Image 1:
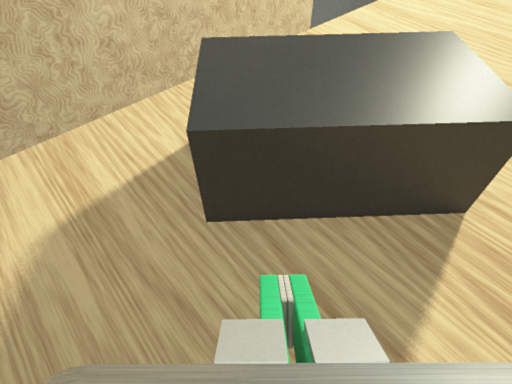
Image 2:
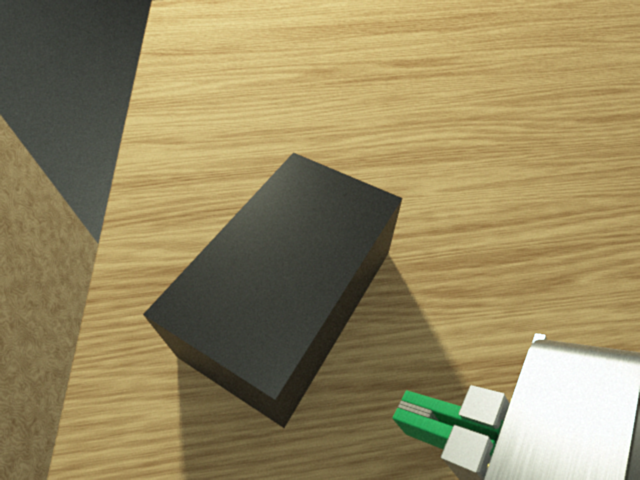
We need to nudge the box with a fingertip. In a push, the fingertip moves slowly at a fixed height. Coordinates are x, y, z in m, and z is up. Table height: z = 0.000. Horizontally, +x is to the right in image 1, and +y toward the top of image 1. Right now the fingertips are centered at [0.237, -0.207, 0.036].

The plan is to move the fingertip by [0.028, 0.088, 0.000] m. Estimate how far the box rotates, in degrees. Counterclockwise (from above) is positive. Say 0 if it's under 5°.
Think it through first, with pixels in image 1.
The push goes from [282, 295] to [321, 152].
In image 1, it goes mostly up.
The center of mass is at [332, 124].
The push's line passes through the center of mass.
Pushing up, through the center of mass, slides it with almost no turn.
Answer: 0

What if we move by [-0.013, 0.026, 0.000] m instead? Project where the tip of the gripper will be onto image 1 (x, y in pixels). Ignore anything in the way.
[251, 243]

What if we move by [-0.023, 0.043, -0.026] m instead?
[236, 241]
